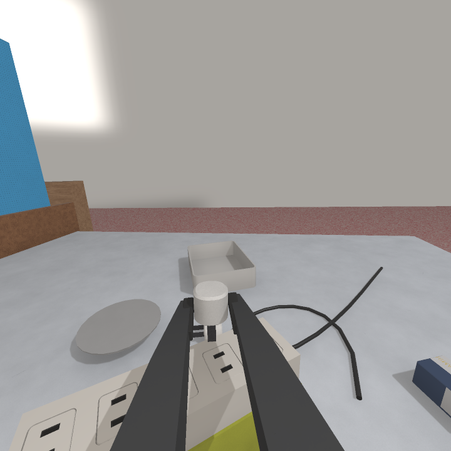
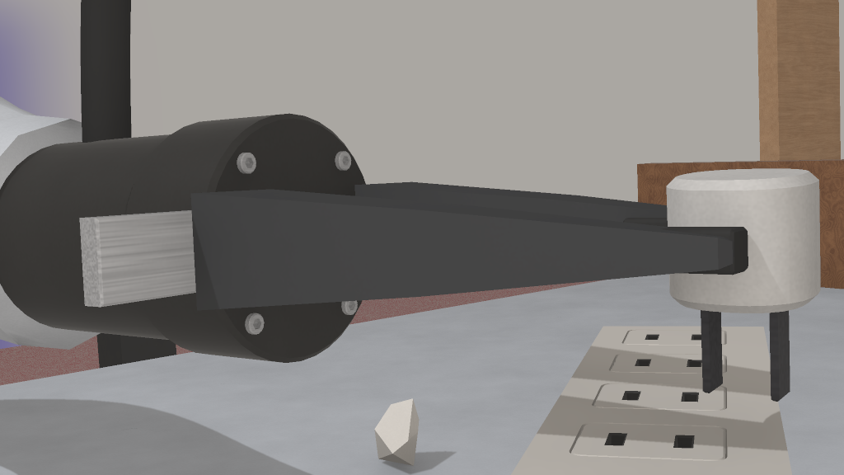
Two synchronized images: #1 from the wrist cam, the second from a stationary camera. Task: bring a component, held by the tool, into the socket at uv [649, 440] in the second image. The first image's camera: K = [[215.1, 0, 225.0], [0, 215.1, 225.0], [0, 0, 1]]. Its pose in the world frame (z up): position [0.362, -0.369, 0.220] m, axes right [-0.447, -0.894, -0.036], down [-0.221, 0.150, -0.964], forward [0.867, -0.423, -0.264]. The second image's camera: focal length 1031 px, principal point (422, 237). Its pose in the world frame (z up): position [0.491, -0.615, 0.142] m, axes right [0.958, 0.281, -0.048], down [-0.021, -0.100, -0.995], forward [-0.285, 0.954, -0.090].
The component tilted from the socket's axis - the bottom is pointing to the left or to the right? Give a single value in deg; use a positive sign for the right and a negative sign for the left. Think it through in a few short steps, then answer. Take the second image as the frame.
Bottom at (746, 393)
30 mm back along its center line: (742, 233)
If it were straight, that would be at (742, 232)
The difference has a component of 0.6 px to the left
At about 5.73 px/mm, that's 0.6 / 5.73 = 0.1 mm
Its back end leans asin(0.1 / 30) = 0° that way
Answer: 0

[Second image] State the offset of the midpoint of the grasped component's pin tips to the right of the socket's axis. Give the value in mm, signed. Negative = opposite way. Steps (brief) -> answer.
Bottom at (746, 393), socket at (649, 440)
Gap along the axis ≈ 9.3 mm
Pushed straight in, it lands at (747, 442)
Its miss has a component of 97.4 px to the right
Scale that way ≈ 5.49 px/mm
Offset = 97.4 / 5.49 = 17.7 mm
Answer: 17.7

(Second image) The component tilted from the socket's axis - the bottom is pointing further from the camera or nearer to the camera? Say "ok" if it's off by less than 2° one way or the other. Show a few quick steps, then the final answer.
Bottom at (746, 393)
30 mm back along its center line: (742, 233)
If it were straight, that would be at (742, 232)
The difference has a component of 0.8 px nearer to the camera
At about 0.59 px/mm, that's 0.8 / 0.59 = 1.4 mm
Its back end leans asin(1.4 / 30) = 3° that way, so its bottom points further from the camera
Answer: further

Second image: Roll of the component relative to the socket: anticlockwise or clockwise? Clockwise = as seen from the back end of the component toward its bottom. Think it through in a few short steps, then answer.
Across its bottom, its midline runs from (709, 388) to (784, 397)
Matched to the socket, that would run from (706, 392) to (786, 393)
So it's rolled about 20° clockwise
Answer: clockwise
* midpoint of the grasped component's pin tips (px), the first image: (211, 335)
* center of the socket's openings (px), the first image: (222, 361)
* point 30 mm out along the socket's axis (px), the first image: (220, 326)
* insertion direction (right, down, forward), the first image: [0.04, 0.96, 0.26]
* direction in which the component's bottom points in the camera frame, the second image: [0.06, 0.99, 0.13]
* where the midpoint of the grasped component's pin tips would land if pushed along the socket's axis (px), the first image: (212, 344)
